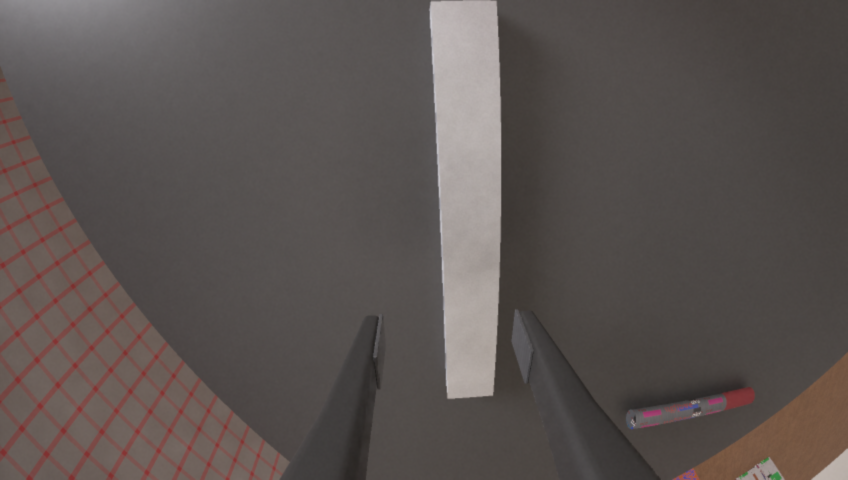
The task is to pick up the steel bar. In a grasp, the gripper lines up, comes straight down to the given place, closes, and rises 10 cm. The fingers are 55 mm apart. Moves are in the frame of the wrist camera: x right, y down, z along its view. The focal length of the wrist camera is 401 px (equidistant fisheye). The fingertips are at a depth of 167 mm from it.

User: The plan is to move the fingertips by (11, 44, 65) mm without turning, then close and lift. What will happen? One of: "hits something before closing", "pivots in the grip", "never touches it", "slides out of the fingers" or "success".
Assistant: pivots in the grip

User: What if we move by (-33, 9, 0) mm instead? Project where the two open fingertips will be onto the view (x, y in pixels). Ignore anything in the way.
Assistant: (310, 348) and (435, 347)

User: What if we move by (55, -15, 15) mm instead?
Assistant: (507, 289) and (614, 283)
